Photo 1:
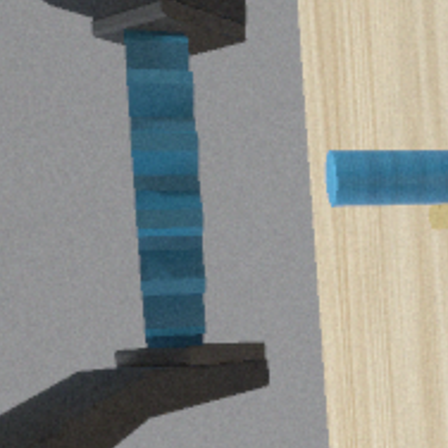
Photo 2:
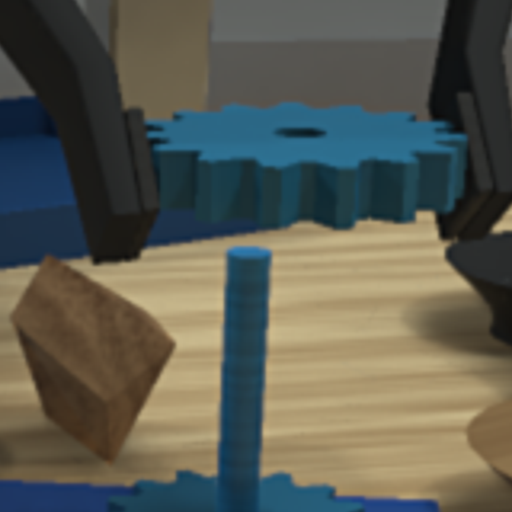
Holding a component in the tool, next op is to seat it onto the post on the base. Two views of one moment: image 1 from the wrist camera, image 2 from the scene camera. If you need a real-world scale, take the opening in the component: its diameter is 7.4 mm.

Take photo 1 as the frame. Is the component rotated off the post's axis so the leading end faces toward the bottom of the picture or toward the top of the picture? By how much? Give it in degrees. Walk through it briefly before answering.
Leading end at [193, 193]
10 mm back along its center line: [120, 193]
If it were straight, that would be at [120, 194]
The difference has a component of 1.2 px toward the top of the picture
At about 7.01 px/mm, that's 1.2 / 7.01 = 0.2 mm
Its back end leans asin(0.2 / 10) = 1° that way, so its leading end points toward the bottom of the picture
Answer: down, 1°

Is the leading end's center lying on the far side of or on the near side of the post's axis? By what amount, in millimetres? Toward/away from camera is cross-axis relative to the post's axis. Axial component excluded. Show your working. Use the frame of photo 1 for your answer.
Photo 1: leading end at [193, 193], post at [330, 178]
Photo 2: leading end at [297, 190], post at [249, 251]
Let g be the gap along the axis, d the offset away from photo 1's camera, and s the offset downward in photo 1
s ≈ 1.7 mm
In photo 1 it looks 20.4 mm out along the axis: 0.98 g + 0.19 d = 20.4
In photo 2 it looks 8.7 mm out along the axis: 0.97 g - 0.25 d + 0.04 s = 8.7
Solving: g = 15.7 mm, d = 26.4 mm
Answer: far side, 26.4 mm

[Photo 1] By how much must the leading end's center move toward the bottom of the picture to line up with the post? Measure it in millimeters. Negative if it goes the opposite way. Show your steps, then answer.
Leading end at [193, 193], post at [330, 178]
Gap along the axis ≈ 15.6 mm
Pushed straight on, it lands at [298, 191]
Its miss has a component of 12.5 px toward the bottom of the picture
Scale that way ≈ 7.19 px/mm
Offset = 12.5 / 7.19 = 1.7 mm
Answer: -1.7
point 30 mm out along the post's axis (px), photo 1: [73, 181]
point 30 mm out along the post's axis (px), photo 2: [258, 55]
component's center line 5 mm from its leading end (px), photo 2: [298, 154]
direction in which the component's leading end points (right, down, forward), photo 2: [0.00, 0.91, 0.41]
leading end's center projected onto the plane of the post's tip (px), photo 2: [291, 298]
